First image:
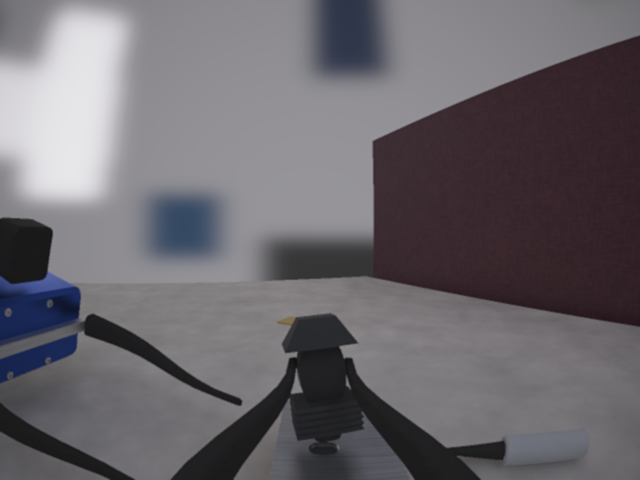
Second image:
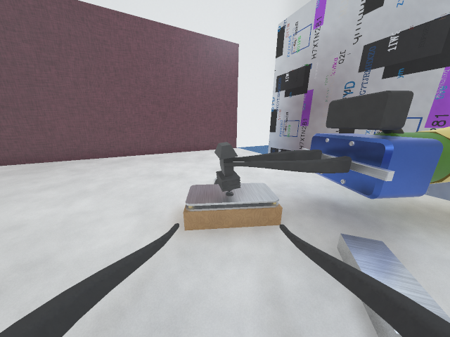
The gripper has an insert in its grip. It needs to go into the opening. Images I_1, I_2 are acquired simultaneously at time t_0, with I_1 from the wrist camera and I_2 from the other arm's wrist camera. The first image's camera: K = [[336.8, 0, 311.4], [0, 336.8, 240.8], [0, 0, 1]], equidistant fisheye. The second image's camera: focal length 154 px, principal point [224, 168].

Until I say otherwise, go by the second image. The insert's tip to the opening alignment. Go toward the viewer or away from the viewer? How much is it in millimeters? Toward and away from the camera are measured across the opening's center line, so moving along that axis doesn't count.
1 mm toward
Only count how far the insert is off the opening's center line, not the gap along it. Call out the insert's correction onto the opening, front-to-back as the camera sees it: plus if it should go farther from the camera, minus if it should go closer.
-1 mm
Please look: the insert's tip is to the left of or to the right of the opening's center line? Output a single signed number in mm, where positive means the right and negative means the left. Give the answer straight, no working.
-1
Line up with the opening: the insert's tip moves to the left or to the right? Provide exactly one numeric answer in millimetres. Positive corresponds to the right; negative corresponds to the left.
1
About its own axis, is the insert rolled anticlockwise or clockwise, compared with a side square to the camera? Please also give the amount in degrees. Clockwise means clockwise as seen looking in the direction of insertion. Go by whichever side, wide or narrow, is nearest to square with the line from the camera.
Unclear from this view: probably between 21° clockwise and 25° anticlockwise. I'd look again from closer, or from another side.
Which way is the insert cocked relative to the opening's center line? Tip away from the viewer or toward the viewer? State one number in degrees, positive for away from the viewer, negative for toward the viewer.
7
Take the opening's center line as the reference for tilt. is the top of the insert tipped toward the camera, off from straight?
yes
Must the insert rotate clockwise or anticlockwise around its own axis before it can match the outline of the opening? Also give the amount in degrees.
10° clockwise
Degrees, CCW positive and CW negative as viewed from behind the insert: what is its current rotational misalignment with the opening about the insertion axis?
10°
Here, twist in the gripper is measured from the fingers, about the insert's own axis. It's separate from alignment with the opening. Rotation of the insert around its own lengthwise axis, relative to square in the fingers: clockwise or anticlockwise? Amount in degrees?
10° anticlockwise
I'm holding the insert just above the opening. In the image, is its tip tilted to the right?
Yes
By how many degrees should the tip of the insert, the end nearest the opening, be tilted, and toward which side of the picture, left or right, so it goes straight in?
5° to the left
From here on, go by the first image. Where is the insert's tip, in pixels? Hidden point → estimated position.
[327, 437]
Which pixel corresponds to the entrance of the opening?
[323, 448]
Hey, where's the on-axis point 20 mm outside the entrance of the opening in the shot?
[324, 409]
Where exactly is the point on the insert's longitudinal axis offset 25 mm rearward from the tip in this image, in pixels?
[322, 384]
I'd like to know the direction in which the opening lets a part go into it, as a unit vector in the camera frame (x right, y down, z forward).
[0.00, 1.00, 0.01]
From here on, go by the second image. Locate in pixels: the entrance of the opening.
[229, 193]
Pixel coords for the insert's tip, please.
[228, 188]
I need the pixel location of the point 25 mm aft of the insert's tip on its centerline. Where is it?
[226, 169]
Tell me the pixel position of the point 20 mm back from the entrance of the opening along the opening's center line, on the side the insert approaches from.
[229, 177]
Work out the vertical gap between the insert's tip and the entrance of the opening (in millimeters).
6
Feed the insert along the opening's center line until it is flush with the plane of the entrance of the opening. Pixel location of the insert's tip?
[228, 193]
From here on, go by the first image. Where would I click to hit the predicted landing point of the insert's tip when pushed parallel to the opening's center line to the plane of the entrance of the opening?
[327, 447]
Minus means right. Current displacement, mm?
-2 mm
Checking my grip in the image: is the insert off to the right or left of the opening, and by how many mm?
Right, 2 mm
